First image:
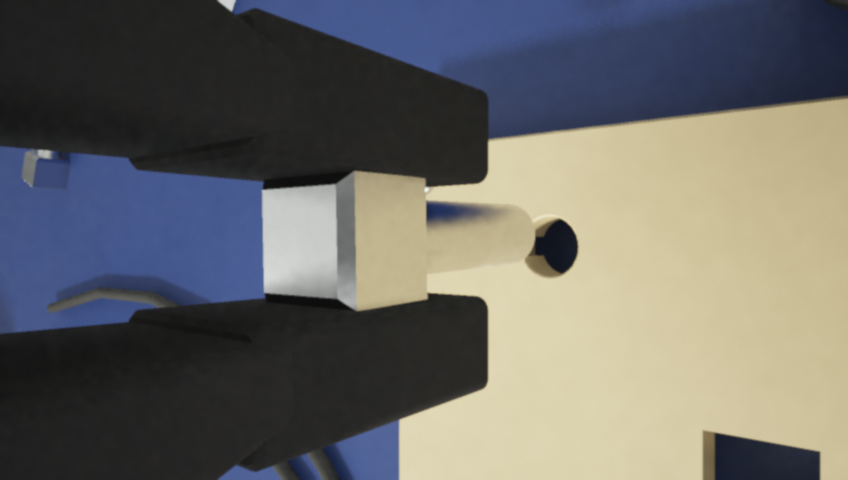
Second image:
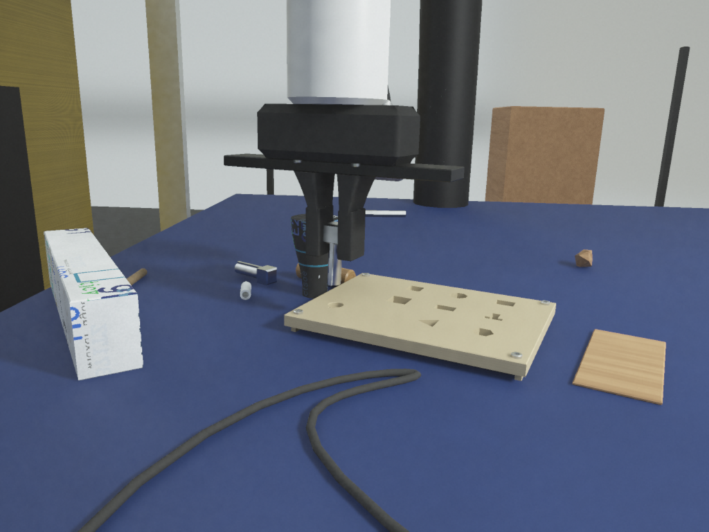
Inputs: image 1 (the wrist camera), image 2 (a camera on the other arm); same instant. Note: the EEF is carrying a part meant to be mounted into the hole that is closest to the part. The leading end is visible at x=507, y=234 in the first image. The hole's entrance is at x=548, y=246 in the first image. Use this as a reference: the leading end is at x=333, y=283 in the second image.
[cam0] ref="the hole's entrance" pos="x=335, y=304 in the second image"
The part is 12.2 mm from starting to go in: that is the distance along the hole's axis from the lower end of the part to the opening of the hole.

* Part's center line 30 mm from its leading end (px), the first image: x=335, y=240
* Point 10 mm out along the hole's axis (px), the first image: x=513, y=247
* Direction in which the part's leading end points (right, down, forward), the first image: [0.60, -0.02, 0.80]
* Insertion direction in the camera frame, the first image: [0.62, 0.00, 0.79]
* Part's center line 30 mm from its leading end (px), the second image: x=336, y=230
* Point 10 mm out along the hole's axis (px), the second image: x=336, y=287
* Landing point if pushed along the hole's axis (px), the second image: x=333, y=304
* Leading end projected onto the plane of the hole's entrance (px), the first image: x=551, y=234
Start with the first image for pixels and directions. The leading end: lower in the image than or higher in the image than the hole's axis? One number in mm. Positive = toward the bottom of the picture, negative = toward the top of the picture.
-1.6
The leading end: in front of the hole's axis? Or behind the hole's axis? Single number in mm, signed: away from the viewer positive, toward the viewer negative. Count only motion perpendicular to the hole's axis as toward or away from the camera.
-0.4
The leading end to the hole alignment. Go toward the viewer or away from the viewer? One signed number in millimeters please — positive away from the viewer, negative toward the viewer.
0.4
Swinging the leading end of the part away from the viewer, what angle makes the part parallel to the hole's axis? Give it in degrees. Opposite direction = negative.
-1
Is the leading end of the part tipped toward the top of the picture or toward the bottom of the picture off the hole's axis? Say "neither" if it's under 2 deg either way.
neither
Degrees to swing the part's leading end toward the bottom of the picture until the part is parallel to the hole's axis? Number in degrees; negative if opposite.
1
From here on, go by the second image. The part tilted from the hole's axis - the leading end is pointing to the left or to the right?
Left
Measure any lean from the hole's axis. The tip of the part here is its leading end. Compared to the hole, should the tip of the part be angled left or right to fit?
Right.
